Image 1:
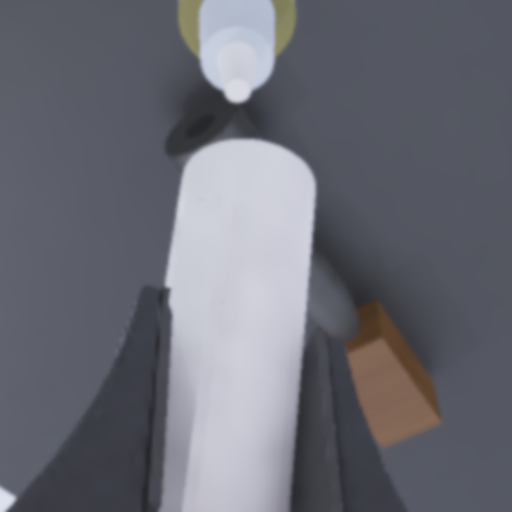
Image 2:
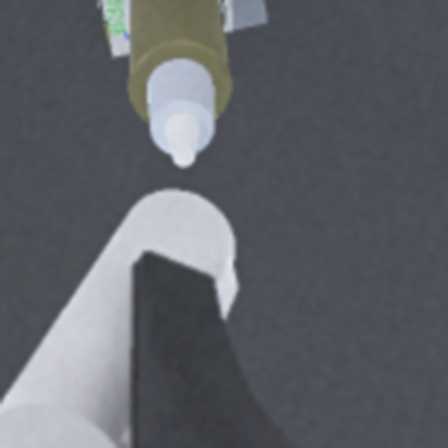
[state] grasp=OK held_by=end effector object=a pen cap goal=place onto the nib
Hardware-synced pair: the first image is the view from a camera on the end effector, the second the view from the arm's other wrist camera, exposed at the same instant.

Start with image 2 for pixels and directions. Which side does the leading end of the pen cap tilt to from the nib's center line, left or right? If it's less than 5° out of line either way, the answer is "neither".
right

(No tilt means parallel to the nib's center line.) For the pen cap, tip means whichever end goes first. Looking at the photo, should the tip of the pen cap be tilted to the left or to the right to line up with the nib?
To the left.

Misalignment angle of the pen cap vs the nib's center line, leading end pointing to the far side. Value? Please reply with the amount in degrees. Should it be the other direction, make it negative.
+9

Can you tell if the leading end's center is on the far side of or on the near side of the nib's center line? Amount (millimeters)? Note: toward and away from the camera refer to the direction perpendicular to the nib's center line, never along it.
far side, 1.1 mm

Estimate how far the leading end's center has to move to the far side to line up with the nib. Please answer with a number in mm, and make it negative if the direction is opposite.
-1.1

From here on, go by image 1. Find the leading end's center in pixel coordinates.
(249, 183)

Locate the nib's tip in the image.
(237, 90)

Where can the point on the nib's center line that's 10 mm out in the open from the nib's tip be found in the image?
(237, 130)

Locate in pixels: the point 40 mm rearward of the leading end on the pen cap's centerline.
(212, 490)

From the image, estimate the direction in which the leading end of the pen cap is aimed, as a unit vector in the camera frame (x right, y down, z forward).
[0.10, -0.82, 0.56]

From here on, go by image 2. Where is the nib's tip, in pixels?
(184, 156)

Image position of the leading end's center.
(178, 242)

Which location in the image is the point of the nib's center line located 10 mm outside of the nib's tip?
(186, 193)

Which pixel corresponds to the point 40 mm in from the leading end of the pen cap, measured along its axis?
(85, 409)

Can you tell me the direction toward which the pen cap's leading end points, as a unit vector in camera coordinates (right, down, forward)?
[0.28, -0.49, 0.83]

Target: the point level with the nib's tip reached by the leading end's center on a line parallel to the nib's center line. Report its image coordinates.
(175, 163)

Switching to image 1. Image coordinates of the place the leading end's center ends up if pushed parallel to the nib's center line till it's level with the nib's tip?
(247, 98)
